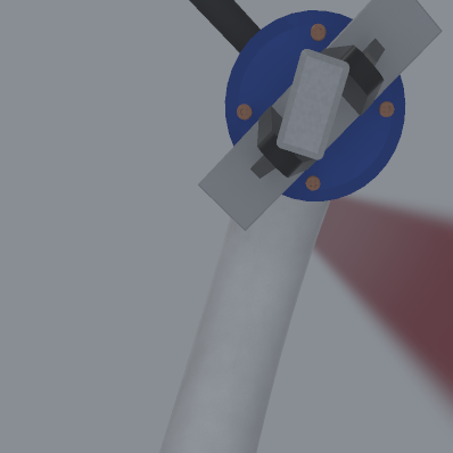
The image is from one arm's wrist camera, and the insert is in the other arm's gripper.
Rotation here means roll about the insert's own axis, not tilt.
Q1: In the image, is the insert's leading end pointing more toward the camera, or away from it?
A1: Toward

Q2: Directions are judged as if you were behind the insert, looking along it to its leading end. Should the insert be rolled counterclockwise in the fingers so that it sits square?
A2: Yes
